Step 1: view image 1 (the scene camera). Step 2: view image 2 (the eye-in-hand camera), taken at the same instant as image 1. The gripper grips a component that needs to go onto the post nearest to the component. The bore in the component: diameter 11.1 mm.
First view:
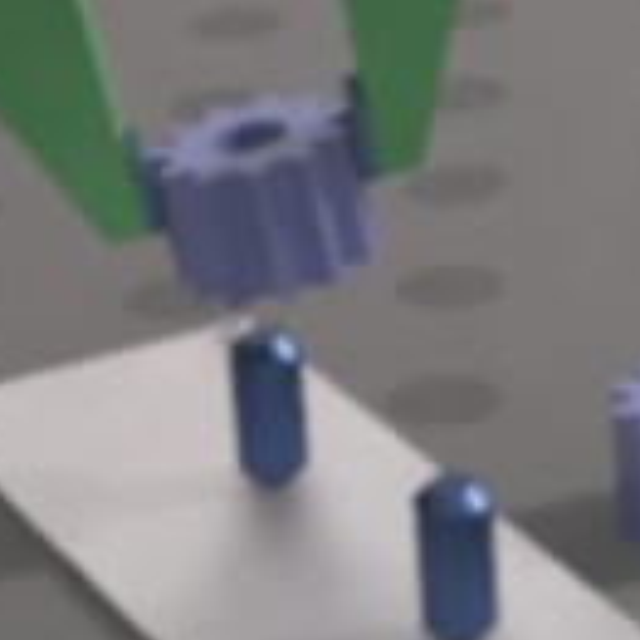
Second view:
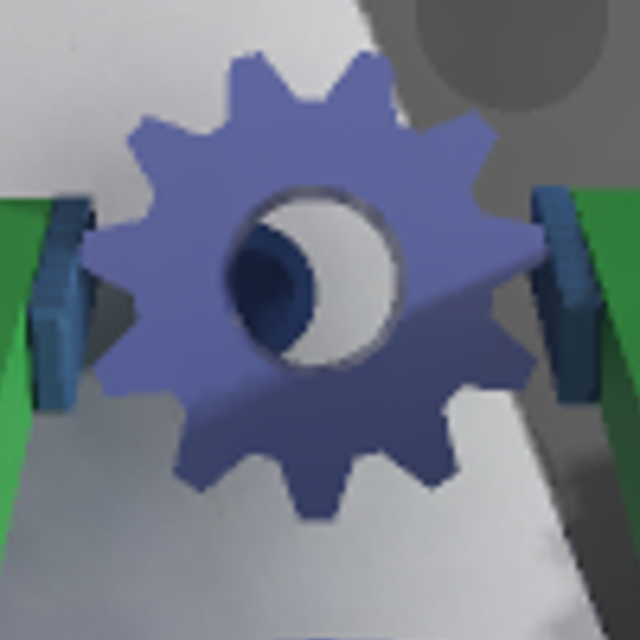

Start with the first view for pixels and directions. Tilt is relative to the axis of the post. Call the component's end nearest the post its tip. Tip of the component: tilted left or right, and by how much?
Right by 9°

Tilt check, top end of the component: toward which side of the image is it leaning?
Left

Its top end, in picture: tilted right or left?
left

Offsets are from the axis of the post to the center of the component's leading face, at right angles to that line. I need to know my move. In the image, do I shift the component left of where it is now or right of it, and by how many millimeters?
Left of it, 3 mm

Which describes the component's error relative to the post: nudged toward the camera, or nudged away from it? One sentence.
It's nudged away from the camera.
